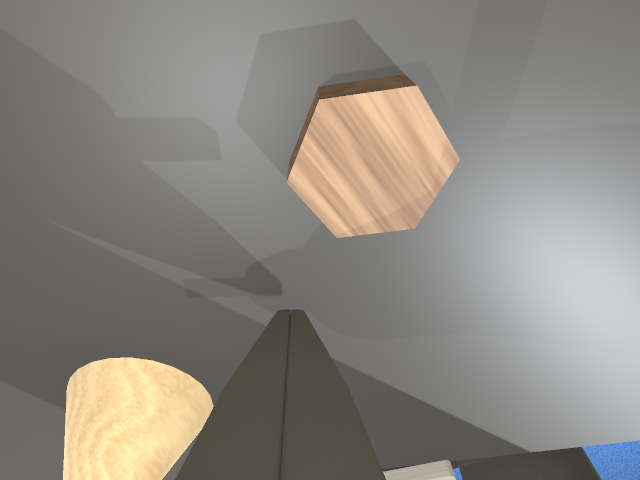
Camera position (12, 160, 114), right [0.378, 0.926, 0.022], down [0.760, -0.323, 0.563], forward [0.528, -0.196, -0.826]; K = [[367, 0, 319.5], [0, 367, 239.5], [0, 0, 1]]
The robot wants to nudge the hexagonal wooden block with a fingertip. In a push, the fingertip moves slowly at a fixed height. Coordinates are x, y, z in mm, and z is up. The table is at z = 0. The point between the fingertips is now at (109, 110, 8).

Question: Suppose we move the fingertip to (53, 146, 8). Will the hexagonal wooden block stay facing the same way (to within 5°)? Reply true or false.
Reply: false

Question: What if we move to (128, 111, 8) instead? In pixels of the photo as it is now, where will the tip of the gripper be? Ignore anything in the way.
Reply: (310, 342)

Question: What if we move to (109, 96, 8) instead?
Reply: (260, 324)

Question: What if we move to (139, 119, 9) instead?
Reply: (336, 354)
